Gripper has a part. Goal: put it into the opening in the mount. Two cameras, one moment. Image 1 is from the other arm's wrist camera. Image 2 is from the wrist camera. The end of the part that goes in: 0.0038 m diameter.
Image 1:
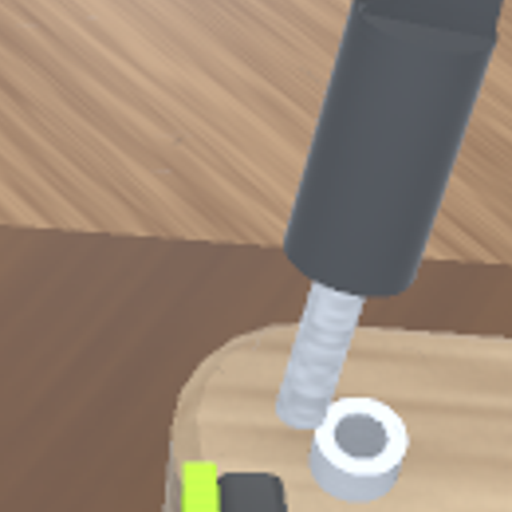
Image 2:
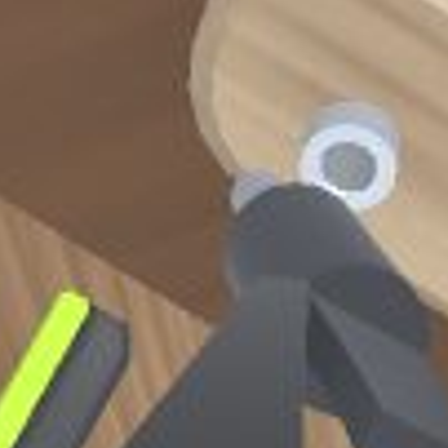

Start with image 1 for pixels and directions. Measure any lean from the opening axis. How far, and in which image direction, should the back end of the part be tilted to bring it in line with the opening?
4° to the left
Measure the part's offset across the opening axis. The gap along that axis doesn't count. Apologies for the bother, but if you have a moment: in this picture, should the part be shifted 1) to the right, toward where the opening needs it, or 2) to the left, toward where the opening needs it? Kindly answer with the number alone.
1
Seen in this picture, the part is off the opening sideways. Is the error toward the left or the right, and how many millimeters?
Toward the left, 4.9 mm
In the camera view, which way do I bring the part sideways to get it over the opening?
To the right
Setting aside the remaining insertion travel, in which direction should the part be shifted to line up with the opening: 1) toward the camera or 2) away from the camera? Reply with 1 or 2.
2
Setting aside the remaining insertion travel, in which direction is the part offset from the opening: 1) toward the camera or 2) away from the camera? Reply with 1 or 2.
1
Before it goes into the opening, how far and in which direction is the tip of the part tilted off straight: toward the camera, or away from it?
20° toward the camera
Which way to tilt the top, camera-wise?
Toward the camera.
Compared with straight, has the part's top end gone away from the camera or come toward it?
Away
